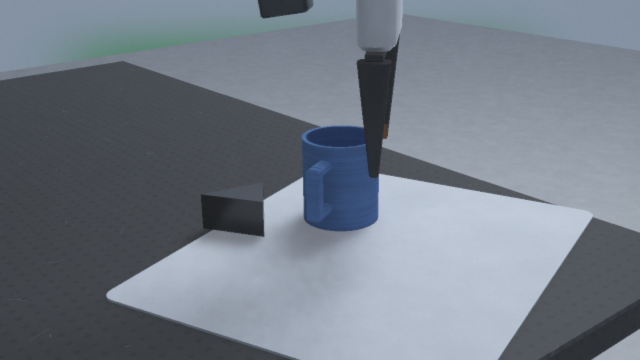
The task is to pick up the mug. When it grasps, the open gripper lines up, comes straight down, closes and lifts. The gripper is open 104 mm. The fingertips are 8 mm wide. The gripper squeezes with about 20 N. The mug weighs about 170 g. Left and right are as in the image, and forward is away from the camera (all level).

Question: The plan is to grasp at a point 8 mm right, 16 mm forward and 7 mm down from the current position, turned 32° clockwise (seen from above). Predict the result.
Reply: A finger hits the mug on the way in.
